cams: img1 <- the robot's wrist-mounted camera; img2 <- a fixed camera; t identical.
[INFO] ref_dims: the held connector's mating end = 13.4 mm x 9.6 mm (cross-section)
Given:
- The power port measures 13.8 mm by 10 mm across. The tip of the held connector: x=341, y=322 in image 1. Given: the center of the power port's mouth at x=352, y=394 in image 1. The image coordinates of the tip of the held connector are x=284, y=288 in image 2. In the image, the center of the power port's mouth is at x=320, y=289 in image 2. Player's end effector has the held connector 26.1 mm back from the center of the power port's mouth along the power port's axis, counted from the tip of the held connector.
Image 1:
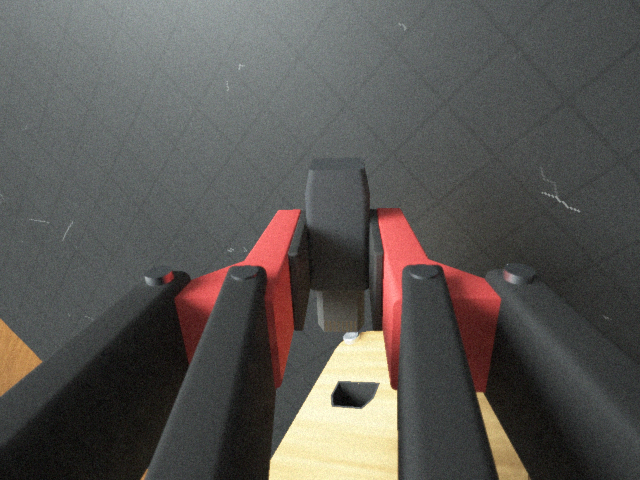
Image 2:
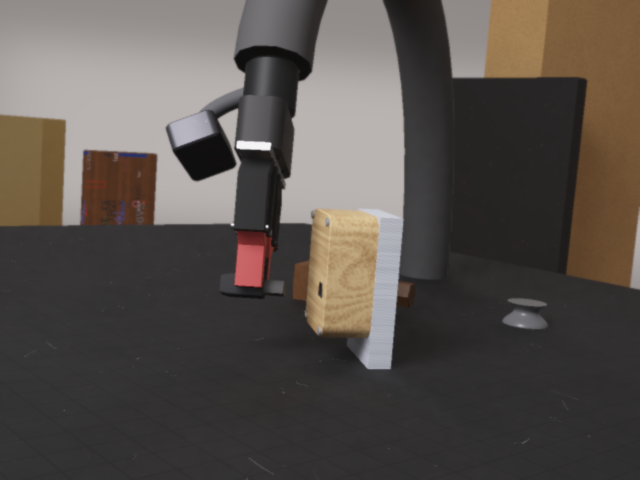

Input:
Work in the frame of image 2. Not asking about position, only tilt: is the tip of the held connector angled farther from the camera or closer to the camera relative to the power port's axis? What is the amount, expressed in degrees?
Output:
Closer, 17°

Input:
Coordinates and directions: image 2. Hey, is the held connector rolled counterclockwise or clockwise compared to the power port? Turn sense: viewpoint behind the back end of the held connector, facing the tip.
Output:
Counterclockwise

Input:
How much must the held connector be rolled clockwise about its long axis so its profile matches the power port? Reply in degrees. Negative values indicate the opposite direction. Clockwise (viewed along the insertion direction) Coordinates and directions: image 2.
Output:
20

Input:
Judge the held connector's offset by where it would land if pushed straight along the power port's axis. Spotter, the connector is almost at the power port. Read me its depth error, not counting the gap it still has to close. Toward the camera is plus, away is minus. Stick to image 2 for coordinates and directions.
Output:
-5 mm

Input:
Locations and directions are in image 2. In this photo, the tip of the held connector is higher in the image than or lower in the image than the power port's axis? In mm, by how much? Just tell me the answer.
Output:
0 mm

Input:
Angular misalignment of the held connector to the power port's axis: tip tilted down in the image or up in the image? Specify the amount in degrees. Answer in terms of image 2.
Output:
Down, 1°

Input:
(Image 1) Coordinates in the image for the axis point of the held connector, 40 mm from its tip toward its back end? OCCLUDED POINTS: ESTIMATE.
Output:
x=337, y=190

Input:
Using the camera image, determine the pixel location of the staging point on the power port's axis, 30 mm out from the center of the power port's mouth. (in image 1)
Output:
x=322, y=314

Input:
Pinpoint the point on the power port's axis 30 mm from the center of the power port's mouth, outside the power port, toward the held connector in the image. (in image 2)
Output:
x=280, y=288

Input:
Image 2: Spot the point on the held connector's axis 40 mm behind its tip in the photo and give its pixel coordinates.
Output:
x=231, y=285

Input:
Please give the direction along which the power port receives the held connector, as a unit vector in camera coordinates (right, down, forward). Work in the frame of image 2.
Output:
[0.98, 0.05, 0.21]

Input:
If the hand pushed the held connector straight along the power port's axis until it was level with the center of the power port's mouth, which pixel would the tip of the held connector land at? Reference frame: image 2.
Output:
x=319, y=289

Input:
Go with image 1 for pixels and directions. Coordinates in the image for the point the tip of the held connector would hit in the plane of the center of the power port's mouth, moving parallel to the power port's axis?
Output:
x=366, y=392

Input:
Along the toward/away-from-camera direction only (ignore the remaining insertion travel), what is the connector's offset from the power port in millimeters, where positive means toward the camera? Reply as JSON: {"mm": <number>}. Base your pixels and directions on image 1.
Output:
{"mm": 2}

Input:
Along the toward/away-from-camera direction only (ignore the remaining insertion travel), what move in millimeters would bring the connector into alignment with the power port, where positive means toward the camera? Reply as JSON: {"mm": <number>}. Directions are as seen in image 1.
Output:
{"mm": -2}
